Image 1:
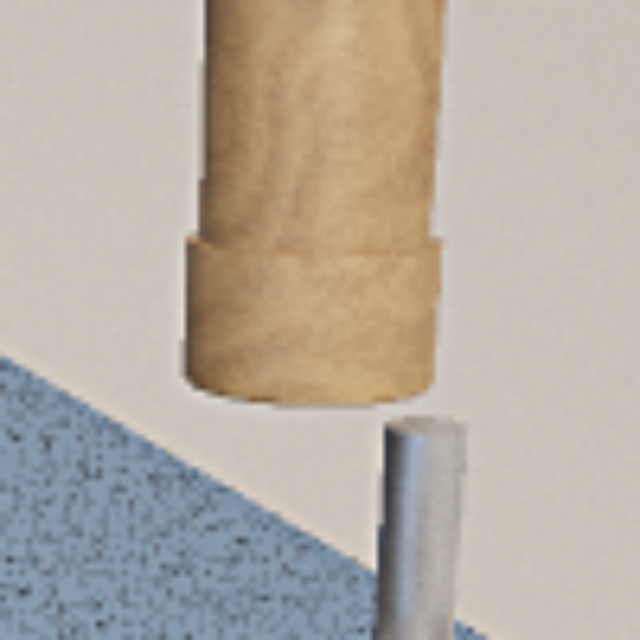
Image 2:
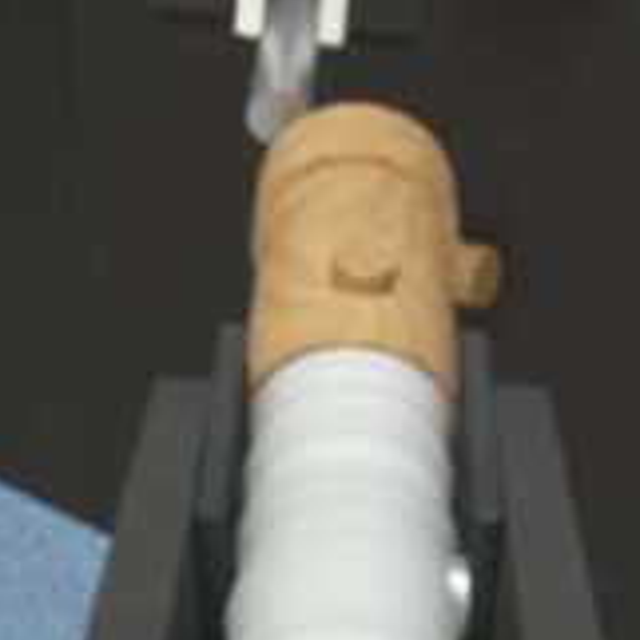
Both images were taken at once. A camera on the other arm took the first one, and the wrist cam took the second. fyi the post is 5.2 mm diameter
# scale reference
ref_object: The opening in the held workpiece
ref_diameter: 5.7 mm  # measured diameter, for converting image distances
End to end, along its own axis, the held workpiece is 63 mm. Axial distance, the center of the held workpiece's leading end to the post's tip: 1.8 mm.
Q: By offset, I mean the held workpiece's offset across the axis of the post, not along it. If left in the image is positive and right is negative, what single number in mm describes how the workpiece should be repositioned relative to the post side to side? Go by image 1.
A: -7.8 mm
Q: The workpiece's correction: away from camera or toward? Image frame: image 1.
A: Toward the camera.
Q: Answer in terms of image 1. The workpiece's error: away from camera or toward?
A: Away from the camera.
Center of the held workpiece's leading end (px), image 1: (307,381)
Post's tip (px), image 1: (426,425)
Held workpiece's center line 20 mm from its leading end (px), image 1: (321,68)
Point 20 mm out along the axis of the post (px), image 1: (448,102)
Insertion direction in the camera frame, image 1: [0.00, 0.95, 0.30]
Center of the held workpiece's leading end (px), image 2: (357,192)
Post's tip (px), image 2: (279,117)
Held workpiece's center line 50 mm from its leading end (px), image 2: (345,591)
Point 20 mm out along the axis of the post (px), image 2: (264,235)
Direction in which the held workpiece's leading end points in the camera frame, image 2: [-0.06, -0.58, 0.81]
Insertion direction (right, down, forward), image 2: [-0.06, -0.58, 0.81]
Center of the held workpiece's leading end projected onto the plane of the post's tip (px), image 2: (357,182)
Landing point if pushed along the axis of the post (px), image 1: (305,408)
